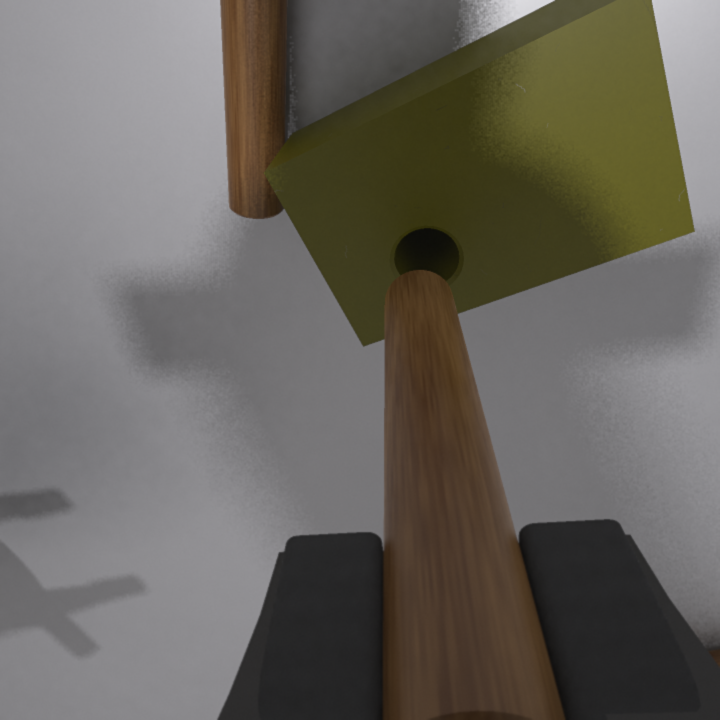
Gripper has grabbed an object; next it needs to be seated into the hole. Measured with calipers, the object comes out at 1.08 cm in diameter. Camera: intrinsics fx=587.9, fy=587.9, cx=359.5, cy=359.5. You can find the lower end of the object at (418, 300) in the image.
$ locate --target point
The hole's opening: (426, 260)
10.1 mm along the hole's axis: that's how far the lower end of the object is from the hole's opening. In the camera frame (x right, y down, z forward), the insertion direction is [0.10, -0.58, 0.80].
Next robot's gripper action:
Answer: Swing the object's rear end 4° left and 8° to the far side, pivoting on its tip. Shift the object 1.0 mm right and 2.1 mm to the near side. Then guide it straight in.
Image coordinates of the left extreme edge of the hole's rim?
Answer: (393, 259)
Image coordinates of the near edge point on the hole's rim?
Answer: (427, 229)
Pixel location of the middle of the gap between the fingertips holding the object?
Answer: (450, 566)
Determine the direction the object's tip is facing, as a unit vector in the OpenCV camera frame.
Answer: [0.04, -0.47, 0.88]
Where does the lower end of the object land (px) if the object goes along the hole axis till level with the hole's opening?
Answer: (420, 271)
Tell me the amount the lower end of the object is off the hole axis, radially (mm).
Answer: 2.3 mm
